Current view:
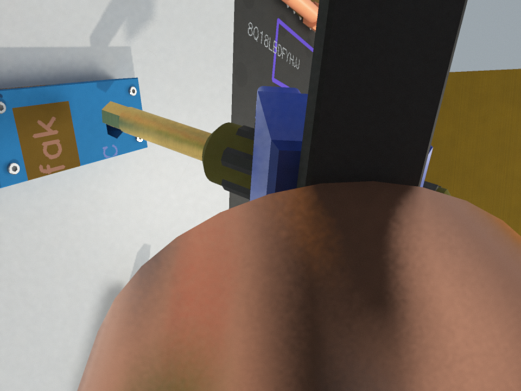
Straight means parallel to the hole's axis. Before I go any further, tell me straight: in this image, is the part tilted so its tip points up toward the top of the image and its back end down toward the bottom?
Yes
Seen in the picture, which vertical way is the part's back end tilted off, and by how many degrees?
Down, 14°
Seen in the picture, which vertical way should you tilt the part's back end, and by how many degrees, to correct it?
Up, 14°
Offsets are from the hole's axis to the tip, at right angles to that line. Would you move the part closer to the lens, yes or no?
No
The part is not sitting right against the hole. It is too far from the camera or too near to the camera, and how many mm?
Too near to the camera, by 13.4 mm.
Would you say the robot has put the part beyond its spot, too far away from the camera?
No
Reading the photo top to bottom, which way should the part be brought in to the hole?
Toward the bottom
